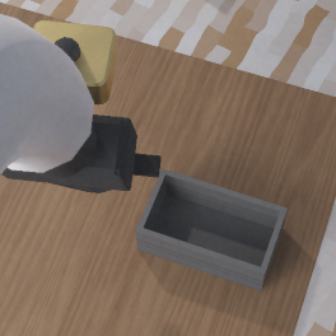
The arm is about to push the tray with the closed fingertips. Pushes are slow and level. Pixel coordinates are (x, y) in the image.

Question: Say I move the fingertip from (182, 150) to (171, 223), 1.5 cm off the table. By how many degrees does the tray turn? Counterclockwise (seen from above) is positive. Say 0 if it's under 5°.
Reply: 40
